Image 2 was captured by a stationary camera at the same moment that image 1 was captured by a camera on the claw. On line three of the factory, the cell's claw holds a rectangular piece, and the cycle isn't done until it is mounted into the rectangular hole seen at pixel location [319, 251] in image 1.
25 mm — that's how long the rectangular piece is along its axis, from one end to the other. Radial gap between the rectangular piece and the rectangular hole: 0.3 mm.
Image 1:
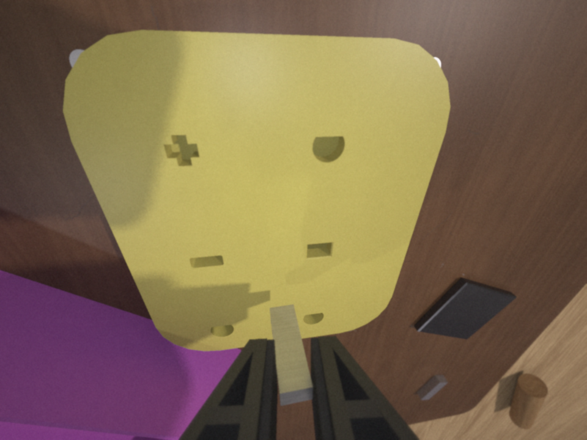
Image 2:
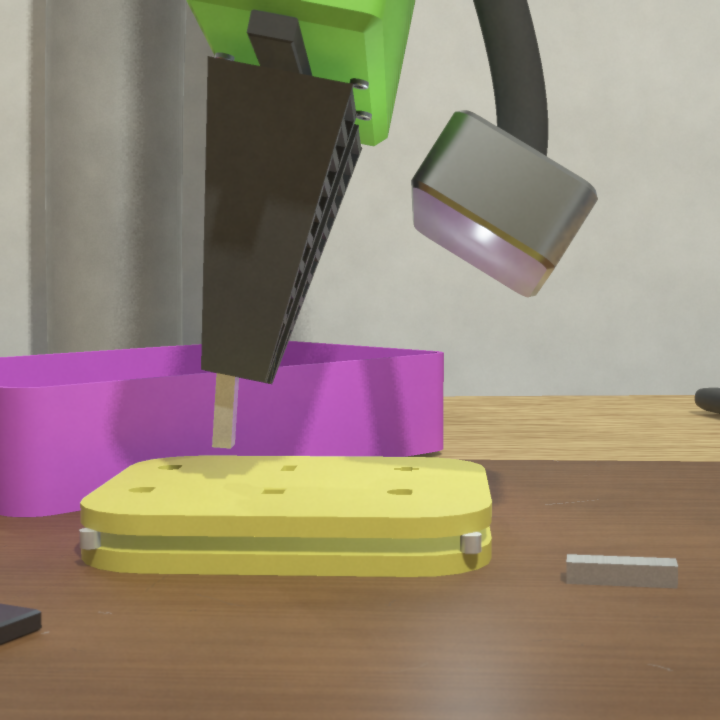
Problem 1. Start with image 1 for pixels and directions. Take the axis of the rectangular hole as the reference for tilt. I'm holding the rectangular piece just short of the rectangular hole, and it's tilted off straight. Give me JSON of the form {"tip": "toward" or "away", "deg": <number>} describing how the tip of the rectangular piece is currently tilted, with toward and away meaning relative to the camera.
{"tip": "away", "deg": 4}

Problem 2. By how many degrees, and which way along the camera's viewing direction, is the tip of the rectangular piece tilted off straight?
4° away from the camera

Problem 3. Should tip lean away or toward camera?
toward

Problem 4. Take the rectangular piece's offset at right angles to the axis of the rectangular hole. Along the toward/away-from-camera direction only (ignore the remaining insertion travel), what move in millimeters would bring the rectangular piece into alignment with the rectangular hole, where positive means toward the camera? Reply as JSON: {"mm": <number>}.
{"mm": 12}

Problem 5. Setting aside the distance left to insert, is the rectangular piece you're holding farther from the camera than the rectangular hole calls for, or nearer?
Farther

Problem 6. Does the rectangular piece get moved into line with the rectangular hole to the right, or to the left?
right

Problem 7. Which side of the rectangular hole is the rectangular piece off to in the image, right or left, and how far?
Left, 16 mm

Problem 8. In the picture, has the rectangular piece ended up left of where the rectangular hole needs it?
Yes

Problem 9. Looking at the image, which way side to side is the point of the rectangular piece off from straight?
Left

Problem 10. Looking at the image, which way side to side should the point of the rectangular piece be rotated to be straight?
Right
